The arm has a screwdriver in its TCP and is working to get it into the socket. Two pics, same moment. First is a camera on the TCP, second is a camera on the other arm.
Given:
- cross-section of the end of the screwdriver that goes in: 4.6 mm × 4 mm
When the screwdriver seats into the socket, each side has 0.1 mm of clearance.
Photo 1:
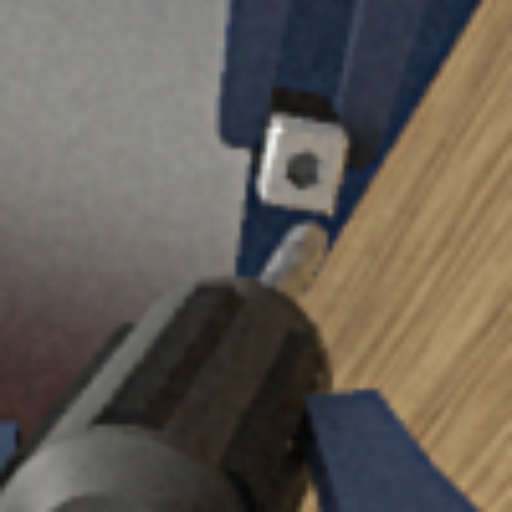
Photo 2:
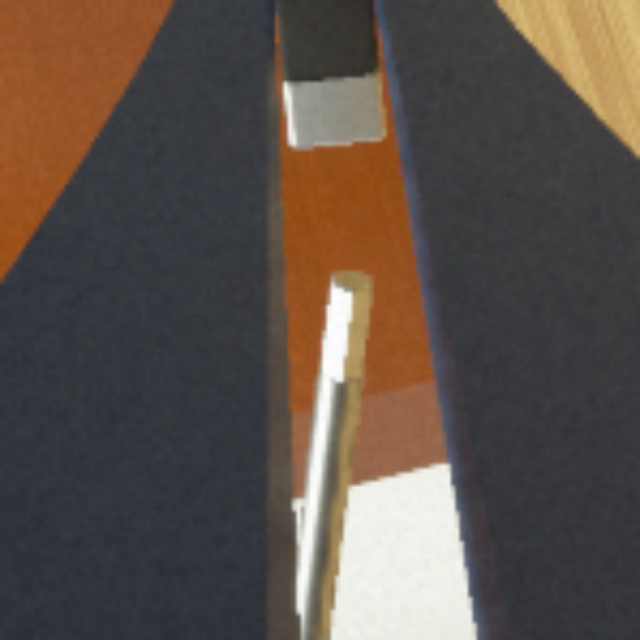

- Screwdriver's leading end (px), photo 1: [309, 241]
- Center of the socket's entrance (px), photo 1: [304, 170]
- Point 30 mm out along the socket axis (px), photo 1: [324, 232]
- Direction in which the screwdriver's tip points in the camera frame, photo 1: [0.16, -0.27, 0.95]
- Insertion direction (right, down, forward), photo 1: [-0.03, -0.30, 0.95]
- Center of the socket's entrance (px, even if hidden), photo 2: [336, 124]
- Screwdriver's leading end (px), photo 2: [352, 279]
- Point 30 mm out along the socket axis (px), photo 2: [364, 405]
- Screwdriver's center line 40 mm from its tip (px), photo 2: [310, 621]
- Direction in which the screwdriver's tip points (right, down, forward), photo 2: [0.12, -0.95, -0.28]
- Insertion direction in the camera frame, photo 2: [-0.08, -0.95, -0.29]
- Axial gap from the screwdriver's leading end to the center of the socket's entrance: 18.3 mm
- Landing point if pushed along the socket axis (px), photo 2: [335, 107]
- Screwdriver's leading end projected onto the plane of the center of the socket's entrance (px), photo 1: [298, 202]
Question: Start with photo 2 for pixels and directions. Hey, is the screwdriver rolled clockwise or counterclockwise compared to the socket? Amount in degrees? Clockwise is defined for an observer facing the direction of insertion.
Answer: Can't tell exactly from this view: probably between 11.0 degrees clockwise and 21.0 degrees counterclockwise. I'd look again from closer, or from another side.
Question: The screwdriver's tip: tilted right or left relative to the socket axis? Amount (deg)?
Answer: Right, 11.4 degrees
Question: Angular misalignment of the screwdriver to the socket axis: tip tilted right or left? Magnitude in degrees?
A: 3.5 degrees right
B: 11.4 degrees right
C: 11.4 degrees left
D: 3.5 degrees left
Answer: B
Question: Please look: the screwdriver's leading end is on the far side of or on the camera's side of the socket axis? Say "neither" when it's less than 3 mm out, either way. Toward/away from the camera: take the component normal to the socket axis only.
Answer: Far side
